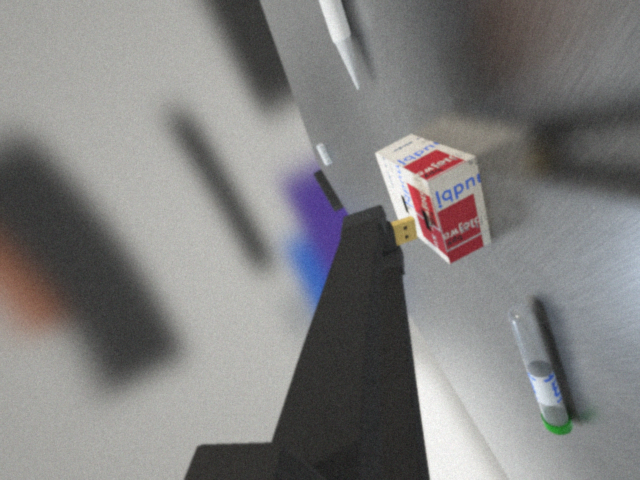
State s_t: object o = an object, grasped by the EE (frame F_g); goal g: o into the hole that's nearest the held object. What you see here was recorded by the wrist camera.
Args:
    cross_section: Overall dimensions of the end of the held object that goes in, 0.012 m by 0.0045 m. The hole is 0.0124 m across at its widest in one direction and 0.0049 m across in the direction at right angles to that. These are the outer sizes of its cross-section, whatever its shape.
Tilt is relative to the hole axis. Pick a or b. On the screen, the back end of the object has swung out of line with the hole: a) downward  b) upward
b

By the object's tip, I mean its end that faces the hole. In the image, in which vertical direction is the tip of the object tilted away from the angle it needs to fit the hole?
Down

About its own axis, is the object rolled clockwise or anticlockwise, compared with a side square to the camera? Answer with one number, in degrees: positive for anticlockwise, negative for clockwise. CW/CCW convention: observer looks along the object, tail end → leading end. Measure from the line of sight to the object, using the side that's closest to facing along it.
-33
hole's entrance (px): (426,220)
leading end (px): (414,226)
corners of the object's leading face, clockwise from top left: (411,214), (415,218), (418,238), (414,234)
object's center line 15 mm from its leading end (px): (387,236)
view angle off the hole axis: 72°
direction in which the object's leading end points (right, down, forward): [0.94, -0.33, 0.04]
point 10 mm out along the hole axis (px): (408,229)
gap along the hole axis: 6.7 mm
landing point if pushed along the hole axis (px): (426,220)
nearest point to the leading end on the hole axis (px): (414,226)
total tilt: 9°
